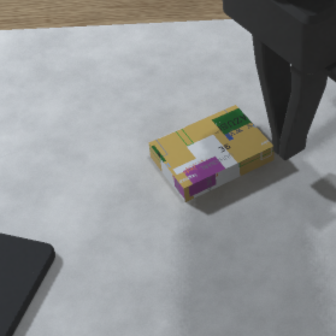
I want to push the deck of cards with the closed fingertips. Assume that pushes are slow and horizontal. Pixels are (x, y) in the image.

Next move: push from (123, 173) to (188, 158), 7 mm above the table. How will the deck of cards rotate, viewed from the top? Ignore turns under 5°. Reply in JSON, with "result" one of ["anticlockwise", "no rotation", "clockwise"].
{"result": "no rotation"}
